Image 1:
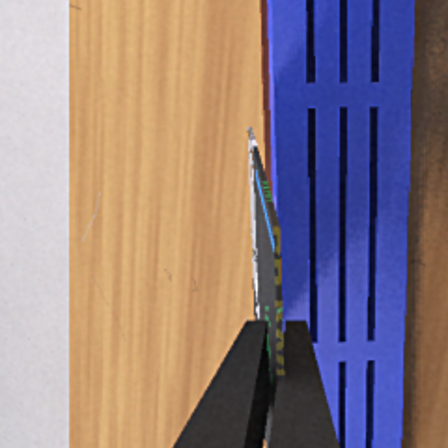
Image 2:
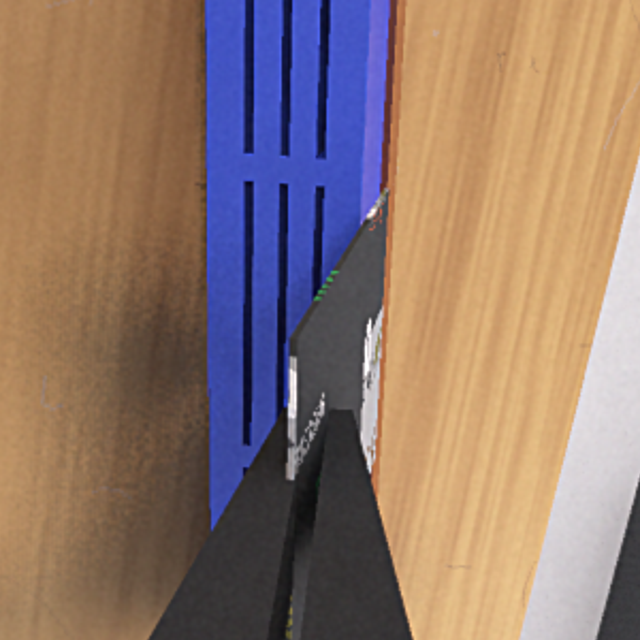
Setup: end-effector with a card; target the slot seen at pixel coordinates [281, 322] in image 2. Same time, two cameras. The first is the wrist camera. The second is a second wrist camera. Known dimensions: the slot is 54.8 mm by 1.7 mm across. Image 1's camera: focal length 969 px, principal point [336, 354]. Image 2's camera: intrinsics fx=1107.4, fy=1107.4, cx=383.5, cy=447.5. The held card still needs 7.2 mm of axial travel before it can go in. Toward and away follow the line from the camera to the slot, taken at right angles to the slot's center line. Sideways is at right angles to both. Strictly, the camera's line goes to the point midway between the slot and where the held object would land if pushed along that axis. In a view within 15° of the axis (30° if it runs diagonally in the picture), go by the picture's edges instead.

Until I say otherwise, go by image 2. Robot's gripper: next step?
Tilt the card's tail end 2° toward the camera, pivoting on its leading end. Shift the card 18 mm left and 9 mm away from the camera. Then slide it straight in.
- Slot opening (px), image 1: [342, 230]
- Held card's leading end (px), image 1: [254, 251]
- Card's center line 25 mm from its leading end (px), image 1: [259, 285]
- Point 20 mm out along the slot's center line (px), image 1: [351, 256]
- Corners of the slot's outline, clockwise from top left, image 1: [339, 110], [347, 110], [346, 339], [339, 339]
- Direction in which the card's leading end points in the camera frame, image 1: [-0.12, -0.37, 0.92]
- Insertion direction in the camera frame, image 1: [-0.08, -0.39, 0.92]
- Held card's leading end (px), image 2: [379, 330]
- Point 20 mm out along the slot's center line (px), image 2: [262, 353]
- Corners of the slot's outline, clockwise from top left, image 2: [279, 187], [288, 188], [283, 445], [275, 445]
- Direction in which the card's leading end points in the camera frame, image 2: [0.12, -0.41, 0.91]
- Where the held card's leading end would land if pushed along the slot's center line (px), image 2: [382, 319]
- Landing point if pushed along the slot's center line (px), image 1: [253, 242]
